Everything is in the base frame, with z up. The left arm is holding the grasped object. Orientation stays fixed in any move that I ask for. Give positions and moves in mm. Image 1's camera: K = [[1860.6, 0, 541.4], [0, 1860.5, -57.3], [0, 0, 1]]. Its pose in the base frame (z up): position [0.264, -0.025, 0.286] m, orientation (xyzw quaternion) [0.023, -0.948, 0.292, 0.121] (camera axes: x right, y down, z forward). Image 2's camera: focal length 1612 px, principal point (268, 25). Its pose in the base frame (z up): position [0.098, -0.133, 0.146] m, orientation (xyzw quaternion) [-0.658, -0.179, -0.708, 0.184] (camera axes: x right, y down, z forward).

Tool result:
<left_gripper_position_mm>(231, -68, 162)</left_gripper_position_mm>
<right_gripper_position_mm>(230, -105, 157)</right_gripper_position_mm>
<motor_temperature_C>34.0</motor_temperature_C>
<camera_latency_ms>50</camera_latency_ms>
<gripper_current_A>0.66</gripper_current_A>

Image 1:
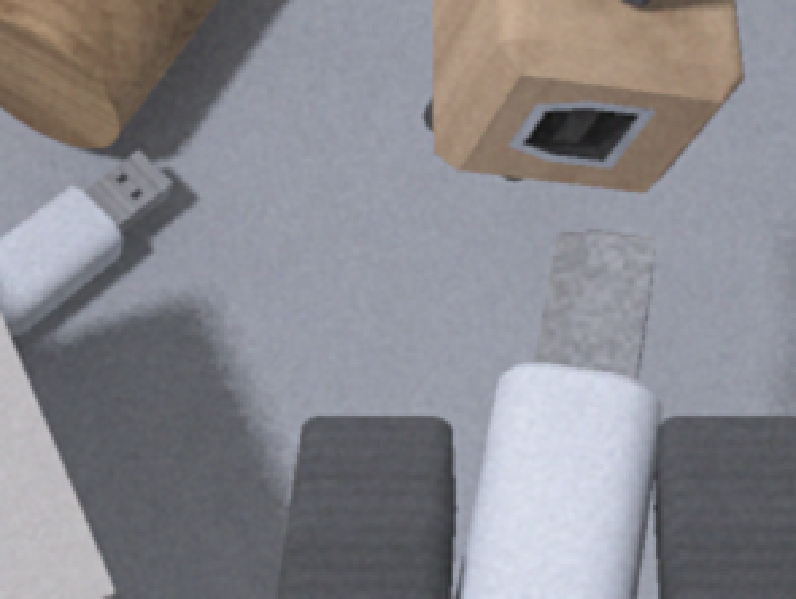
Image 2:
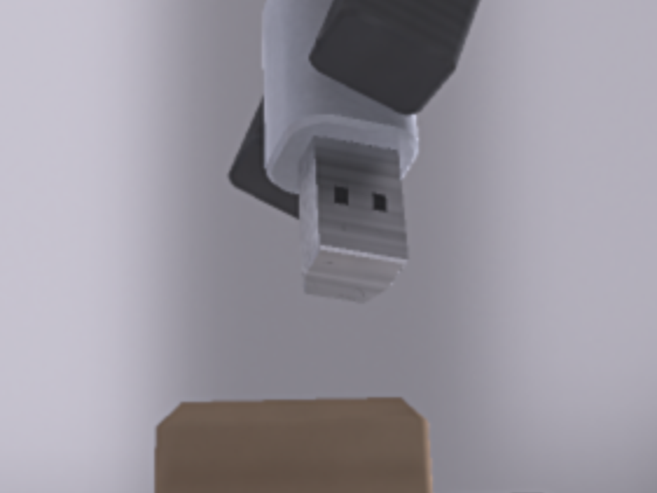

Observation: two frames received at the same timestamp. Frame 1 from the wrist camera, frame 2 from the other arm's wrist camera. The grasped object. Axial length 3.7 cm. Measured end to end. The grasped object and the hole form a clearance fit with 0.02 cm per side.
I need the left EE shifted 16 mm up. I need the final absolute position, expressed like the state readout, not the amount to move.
(231, -68, 178)
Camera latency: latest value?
50 ms
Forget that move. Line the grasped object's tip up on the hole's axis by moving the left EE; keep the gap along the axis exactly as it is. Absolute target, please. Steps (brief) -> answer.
Now at (231, -68, 162)
Move by (0, 0, -5)
x: 231 + 0 = 231
y: -68 + 0 = -68
z: 162 - 5 = 157
So: (231, -68, 157)
